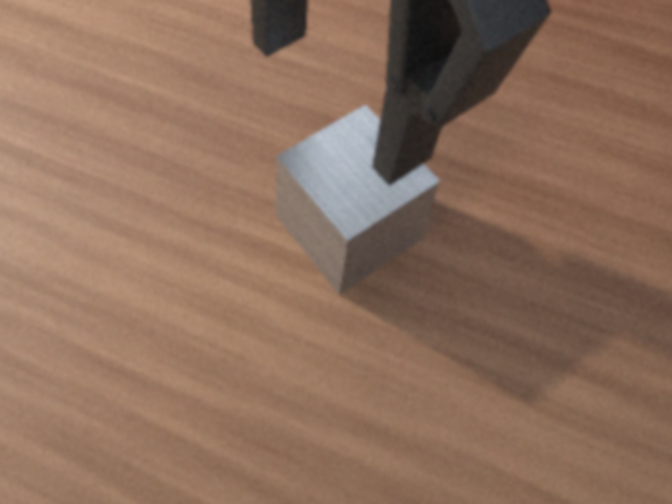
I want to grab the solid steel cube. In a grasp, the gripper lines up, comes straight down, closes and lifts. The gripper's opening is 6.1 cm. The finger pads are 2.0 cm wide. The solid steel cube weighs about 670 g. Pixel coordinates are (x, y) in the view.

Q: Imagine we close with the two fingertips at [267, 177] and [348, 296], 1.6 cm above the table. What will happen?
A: It's held firmly, and lifts cleanly.
